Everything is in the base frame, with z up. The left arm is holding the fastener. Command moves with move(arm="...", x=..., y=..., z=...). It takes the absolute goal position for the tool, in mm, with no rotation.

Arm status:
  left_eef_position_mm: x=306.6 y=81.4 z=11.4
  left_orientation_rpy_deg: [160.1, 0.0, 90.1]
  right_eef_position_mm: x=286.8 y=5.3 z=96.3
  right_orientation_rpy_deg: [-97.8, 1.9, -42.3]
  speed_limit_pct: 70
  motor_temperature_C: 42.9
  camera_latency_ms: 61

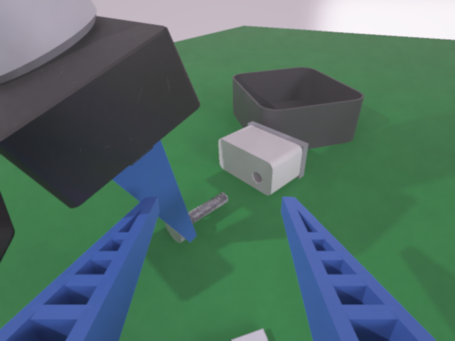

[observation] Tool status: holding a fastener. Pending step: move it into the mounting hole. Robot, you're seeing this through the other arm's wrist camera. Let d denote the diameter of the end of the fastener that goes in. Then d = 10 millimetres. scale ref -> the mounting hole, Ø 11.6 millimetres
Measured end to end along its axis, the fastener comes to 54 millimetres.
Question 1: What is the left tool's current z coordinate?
11.4 mm
